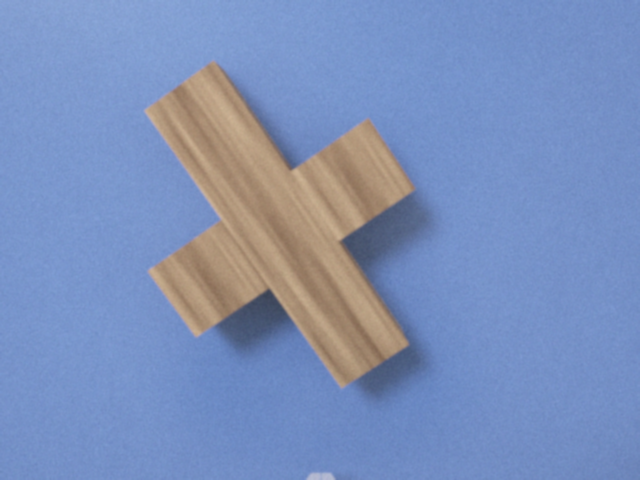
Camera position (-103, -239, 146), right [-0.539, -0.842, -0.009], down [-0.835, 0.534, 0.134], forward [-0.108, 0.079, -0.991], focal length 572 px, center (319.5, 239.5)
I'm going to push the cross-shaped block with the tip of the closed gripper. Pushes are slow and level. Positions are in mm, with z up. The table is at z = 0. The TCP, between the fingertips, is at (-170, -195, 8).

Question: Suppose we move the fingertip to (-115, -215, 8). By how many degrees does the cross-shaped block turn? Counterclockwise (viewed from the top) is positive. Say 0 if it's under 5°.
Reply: 0
